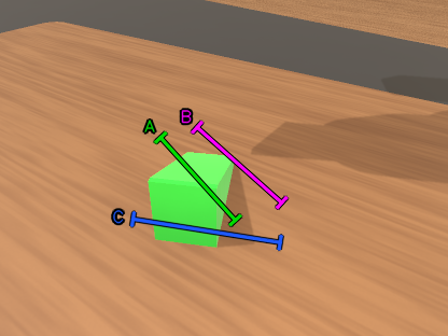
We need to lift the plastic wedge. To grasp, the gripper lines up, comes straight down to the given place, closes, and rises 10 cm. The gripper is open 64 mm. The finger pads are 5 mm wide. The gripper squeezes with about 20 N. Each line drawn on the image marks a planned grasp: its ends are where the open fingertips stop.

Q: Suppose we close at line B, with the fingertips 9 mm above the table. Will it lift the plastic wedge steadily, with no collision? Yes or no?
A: No
